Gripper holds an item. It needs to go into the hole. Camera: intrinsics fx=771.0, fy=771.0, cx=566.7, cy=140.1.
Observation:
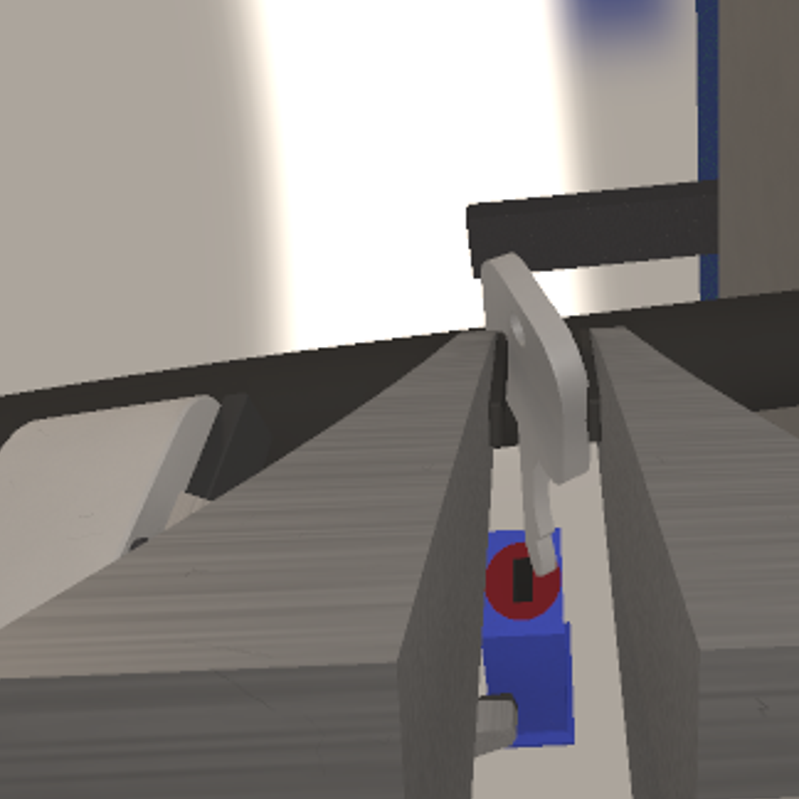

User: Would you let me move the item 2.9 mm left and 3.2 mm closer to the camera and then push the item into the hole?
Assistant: No. That move goes the wrong way. Twist the item 25 degrees clockwise, as seen from its tail end. Shift the item 2.9 mm left and 3.2 mm farther from the camera. Then slide it straight in.
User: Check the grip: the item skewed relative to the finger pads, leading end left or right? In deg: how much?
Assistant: Right, 1 degree
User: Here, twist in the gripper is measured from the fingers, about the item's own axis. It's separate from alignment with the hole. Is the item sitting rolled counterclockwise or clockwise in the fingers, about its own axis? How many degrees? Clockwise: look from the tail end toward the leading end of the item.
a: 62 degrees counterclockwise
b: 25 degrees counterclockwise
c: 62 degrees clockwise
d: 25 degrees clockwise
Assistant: b
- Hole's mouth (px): (522,579)
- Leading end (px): (541,567)
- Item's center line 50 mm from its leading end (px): (530,324)
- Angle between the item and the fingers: 67 degrees
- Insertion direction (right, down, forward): [0.01, 0.84, 0.54]
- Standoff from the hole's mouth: 9.1 mm
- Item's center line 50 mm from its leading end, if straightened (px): (530,324)
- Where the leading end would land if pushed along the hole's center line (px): (542,599)
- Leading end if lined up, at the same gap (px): (520,547)
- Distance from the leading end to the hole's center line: 4.4 mm
